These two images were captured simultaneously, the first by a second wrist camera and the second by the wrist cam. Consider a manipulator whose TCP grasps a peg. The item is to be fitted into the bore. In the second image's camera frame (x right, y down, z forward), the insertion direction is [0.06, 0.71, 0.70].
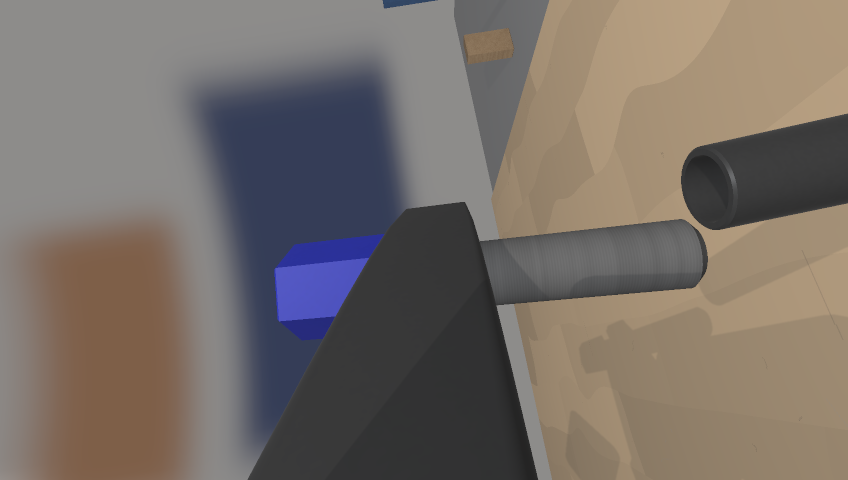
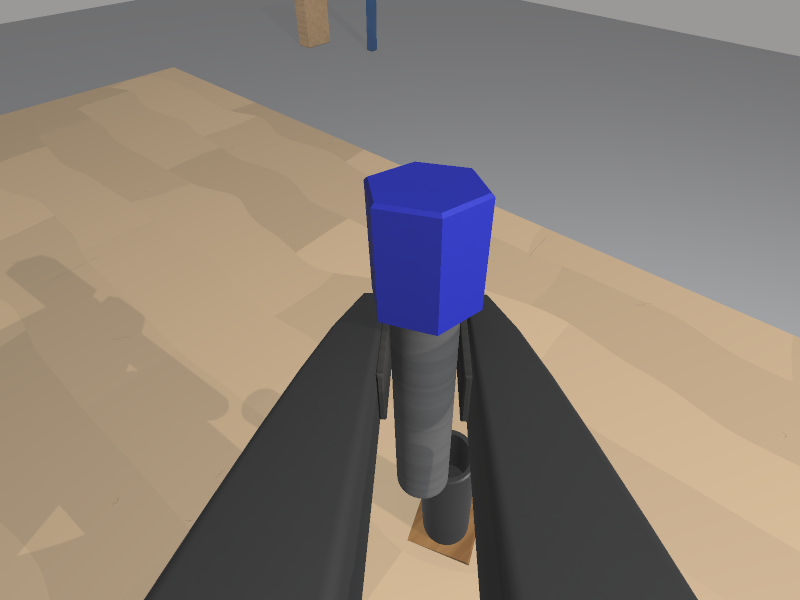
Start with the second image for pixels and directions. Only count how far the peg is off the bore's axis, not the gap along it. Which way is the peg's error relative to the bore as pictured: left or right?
Left
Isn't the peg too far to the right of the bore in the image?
No
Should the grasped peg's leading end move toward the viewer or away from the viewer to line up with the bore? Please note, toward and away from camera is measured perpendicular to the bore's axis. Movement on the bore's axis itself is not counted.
away
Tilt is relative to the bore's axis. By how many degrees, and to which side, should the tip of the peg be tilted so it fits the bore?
2° to the right
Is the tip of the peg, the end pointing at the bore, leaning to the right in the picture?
No
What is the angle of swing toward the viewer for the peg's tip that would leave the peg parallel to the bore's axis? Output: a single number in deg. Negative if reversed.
-7
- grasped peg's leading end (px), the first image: [693, 252]
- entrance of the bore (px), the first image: [704, 189]
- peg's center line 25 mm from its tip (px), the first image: [538, 268]
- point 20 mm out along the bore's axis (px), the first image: [587, 214]
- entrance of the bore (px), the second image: [447, 454]
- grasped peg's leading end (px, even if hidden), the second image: [422, 477]
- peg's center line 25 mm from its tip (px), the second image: [423, 406]
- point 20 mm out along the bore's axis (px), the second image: [448, 411]
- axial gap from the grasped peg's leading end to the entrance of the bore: 5.7 mm
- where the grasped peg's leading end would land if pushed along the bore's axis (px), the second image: [423, 488]
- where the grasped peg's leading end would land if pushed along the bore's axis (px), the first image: [729, 245]
